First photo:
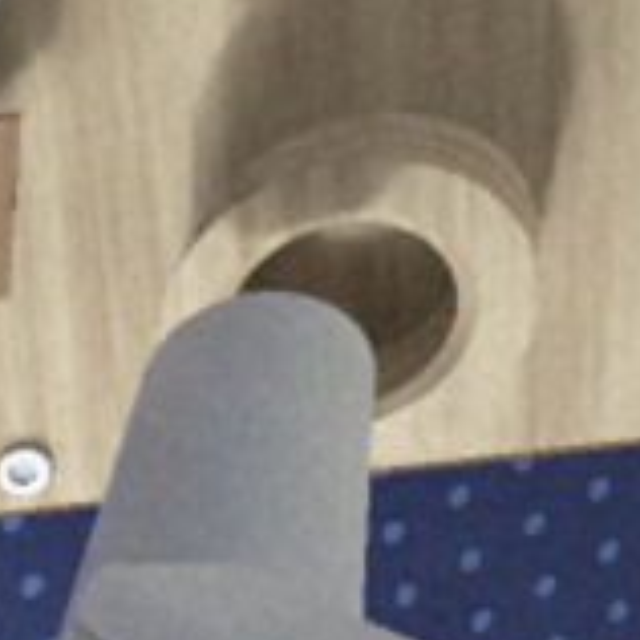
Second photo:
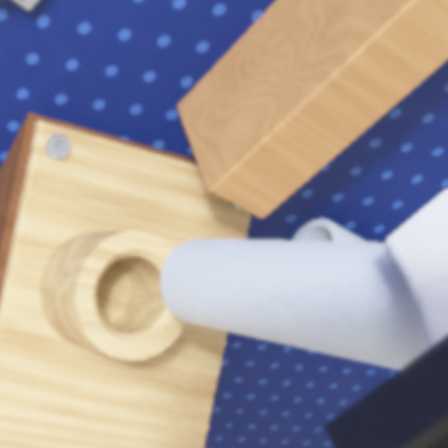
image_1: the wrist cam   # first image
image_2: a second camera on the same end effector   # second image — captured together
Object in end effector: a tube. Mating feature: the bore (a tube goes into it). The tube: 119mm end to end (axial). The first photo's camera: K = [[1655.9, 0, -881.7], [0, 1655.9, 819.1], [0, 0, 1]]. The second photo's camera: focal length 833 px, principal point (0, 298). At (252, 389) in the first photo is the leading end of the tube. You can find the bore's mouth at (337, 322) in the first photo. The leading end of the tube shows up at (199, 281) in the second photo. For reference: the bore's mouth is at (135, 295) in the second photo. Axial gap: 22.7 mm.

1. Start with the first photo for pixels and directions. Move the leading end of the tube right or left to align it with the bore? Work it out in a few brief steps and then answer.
Tip at (252, 389), bore at (337, 322)
Gap along the axis ≈ 22.7 mm
Pushed straight in, it lands at (276, 317)
Its miss has a component of 61.4 px left
Scale that way ≈ 12.28 px/mm
Offset = 61.4 / 12.28 = 5.0 mm
Answer: Right

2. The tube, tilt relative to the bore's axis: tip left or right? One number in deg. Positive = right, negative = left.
-2

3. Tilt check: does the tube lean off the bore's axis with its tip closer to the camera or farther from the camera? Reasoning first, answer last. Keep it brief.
If it were straight, the tube would be seen about 18° from end-on
It's seen about 20° from end-on
Its rear end leans 20 - 18 = 2° farther from the camera, so its tip points closer to the camera
Answer: Closer

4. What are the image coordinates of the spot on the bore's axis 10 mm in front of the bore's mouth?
(329, 353)

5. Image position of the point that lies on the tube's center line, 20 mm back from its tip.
(235, 478)

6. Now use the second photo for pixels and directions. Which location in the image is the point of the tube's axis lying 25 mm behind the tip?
(269, 289)

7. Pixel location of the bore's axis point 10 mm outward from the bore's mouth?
(157, 298)

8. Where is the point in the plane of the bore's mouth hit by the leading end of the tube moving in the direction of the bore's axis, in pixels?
(145, 276)

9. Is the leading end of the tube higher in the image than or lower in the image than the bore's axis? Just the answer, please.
Higher

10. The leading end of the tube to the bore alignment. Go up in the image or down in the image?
Down
